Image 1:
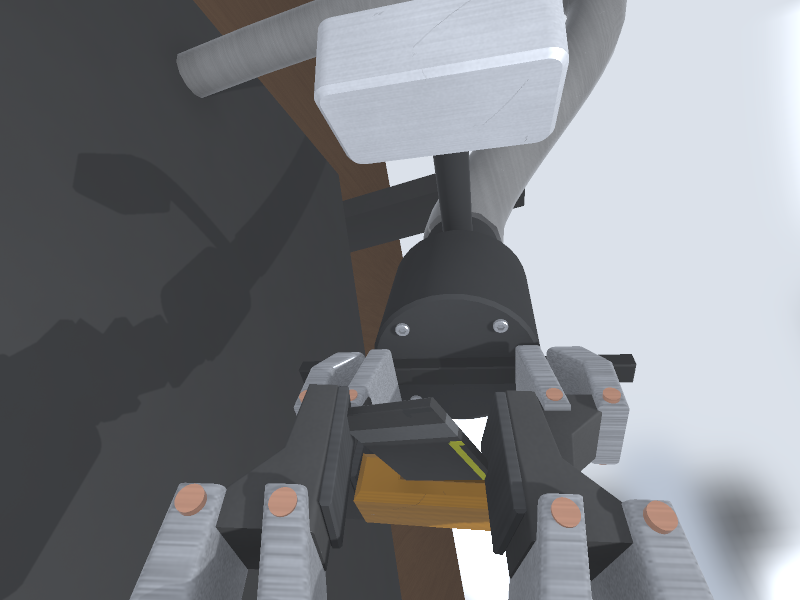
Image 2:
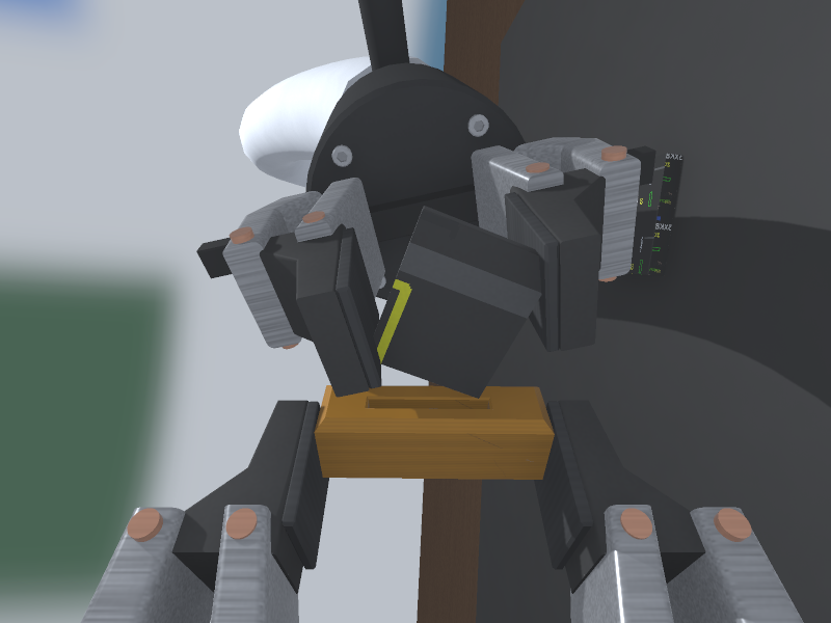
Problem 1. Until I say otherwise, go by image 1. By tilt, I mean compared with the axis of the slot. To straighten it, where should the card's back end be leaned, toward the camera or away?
It should be leaned toward the camera.
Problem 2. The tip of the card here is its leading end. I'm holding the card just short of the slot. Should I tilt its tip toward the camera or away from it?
Away from the camera.
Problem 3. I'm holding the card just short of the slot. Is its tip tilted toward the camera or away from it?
Toward the camera.
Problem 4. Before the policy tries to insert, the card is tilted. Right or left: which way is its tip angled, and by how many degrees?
Right, 20 degrees
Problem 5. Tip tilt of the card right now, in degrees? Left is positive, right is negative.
-20°
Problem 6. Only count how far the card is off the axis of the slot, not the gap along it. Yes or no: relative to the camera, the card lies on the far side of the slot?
No
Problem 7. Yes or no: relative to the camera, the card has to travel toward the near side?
No
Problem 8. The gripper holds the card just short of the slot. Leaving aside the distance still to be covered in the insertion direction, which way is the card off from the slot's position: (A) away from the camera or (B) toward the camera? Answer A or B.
B
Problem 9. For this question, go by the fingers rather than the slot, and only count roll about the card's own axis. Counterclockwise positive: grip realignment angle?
+12°
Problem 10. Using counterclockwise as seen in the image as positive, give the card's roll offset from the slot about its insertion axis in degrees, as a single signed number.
-6
